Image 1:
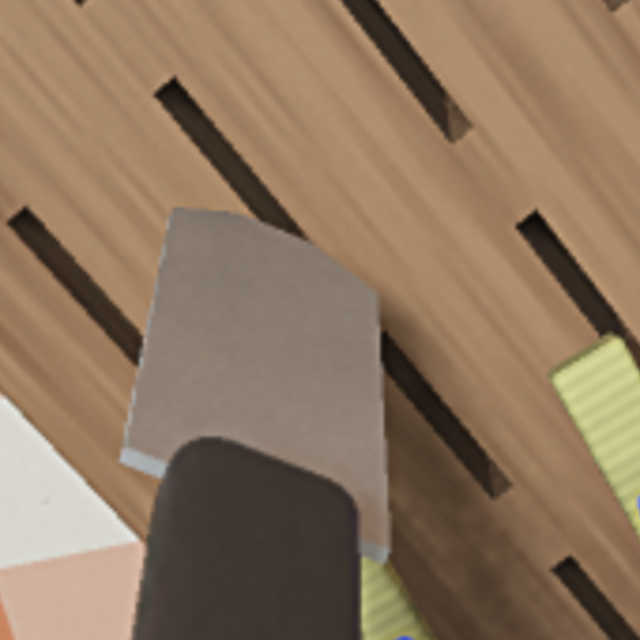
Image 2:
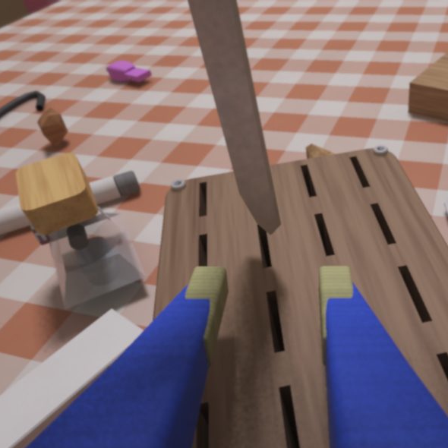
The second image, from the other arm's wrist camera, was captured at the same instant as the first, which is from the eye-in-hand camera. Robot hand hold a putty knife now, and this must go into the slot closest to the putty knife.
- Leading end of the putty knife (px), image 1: (276, 231)
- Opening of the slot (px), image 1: (238, 175)
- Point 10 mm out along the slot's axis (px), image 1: (233, 200)
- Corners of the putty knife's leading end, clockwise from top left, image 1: (239, 212), (314, 244), (312, 250), (237, 218)
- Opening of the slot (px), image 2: (264, 244)
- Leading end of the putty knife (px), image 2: (264, 228)
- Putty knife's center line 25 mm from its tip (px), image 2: (248, 159)
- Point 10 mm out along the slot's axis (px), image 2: (258, 221)
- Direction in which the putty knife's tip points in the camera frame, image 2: [0.08, 0.68, 0.73]
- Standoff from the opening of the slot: 11 mm
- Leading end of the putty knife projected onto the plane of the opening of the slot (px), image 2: (269, 253)
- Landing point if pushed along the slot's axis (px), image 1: (279, 203)

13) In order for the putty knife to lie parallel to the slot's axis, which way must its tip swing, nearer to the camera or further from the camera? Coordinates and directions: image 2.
Nearer

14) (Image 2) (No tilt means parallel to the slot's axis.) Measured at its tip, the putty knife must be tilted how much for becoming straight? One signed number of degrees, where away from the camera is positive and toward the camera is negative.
-1.7°

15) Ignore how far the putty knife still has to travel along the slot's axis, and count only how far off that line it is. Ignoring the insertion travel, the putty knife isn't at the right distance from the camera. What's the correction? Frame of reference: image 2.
Move it farther from the camera.

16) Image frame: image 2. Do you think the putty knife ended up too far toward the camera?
Yes

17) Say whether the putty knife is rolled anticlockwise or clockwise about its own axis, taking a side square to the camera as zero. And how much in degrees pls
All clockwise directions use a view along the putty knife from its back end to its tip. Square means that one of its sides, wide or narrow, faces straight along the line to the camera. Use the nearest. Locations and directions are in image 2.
24.7° anticlockwise

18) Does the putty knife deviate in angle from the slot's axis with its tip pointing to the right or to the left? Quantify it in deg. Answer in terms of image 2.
0.5° right

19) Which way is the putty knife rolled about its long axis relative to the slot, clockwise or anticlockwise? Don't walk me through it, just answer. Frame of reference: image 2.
Anticlockwise

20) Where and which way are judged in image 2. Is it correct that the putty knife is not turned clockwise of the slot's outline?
Yes
